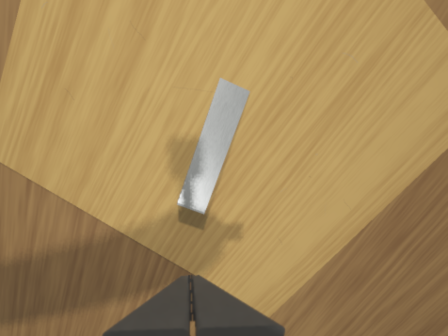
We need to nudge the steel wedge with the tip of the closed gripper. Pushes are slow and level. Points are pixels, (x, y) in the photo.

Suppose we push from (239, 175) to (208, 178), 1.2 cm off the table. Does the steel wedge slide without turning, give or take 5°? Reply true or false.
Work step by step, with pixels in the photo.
In the photo, it goes mostly left.
The center of mass is at (205, 166).
The push's line passes below the center of mass.
Pushing left, below the center of mass, turns it clockwise.
Answer: false
